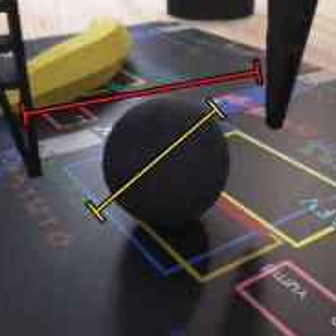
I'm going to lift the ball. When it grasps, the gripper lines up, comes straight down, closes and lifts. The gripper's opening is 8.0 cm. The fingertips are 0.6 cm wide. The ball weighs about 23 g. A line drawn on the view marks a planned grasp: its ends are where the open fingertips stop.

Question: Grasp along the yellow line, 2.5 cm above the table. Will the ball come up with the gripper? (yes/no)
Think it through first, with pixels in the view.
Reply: Open fingertips: (95, 212) and (216, 109)
Way in: clear.
The fingers overlap it by 1.7 cm from their tips.
Width at the pads: 4.0 cm
Once gripped, the pads press on it about 10° from head-on.
Weight: about 23 g
Center of mass: (166, 161), 0.1 cm horizontally from the middle of where it's gripped
The pads can hold that.
Answer: yes
